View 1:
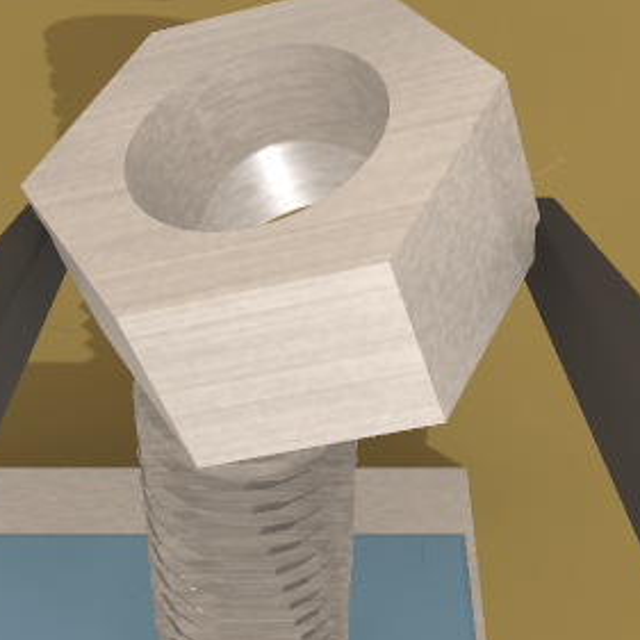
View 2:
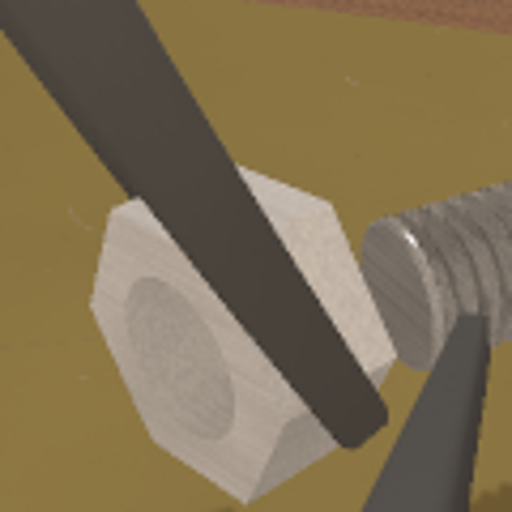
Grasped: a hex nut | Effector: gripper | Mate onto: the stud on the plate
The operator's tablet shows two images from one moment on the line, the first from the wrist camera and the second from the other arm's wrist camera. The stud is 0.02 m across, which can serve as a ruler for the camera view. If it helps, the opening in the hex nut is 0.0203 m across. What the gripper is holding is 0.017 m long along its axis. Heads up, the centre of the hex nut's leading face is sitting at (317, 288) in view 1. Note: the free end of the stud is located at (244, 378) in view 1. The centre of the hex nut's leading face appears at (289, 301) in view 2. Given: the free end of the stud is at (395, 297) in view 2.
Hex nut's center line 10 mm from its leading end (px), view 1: (282, 200)
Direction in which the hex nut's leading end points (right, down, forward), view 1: [0.28, 0.72, 0.64]
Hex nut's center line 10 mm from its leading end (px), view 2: (225, 334)
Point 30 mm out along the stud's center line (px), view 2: (162, 374)
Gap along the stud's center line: 11.3 mm
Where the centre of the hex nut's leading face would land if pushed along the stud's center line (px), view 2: (371, 275)
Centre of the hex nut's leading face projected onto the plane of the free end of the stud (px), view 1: (316, 380)
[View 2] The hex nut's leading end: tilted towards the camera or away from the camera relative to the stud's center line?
Away
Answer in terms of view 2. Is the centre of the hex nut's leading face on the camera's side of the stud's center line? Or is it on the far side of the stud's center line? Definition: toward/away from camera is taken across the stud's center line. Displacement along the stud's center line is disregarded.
Far side
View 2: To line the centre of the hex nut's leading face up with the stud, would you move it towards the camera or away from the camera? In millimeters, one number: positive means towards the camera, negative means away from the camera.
+5.0
